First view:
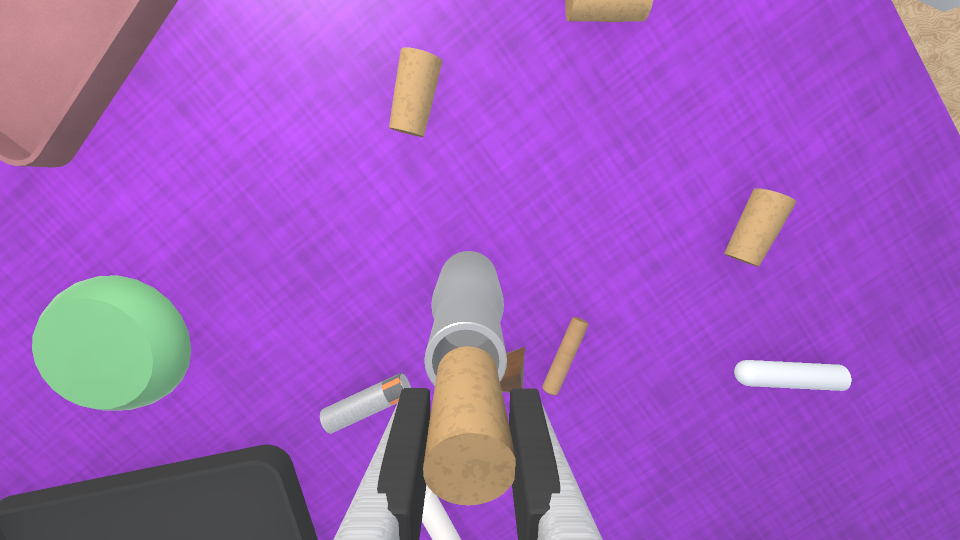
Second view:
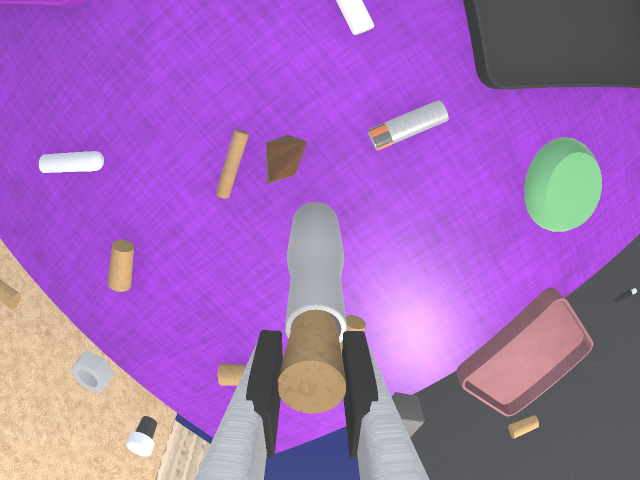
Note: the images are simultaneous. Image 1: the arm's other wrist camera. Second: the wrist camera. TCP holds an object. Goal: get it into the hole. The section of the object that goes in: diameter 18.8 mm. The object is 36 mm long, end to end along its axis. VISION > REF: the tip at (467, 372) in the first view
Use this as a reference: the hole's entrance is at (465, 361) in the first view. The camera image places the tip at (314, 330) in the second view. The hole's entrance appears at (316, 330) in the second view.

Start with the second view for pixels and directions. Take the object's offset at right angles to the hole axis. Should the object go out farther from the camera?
Yes
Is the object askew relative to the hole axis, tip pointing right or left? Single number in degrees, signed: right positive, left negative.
2
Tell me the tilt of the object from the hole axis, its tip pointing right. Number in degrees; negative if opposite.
2
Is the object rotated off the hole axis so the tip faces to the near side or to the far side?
far side
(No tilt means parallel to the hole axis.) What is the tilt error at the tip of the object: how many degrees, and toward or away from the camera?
10° away from the camera
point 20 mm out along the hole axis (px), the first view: (464, 393)
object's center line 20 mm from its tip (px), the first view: (468, 419)
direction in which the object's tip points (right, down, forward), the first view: [-0.04, -0.36, 0.93]
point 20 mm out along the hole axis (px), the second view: (316, 366)
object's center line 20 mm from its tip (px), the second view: (313, 358)
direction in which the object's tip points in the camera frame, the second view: [0.01, -0.24, 0.97]
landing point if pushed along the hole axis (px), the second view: (314, 325)
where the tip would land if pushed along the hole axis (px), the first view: (467, 368)
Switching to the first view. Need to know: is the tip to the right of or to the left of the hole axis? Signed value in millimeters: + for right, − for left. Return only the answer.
0.6
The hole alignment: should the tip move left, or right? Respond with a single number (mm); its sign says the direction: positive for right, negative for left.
-0.6
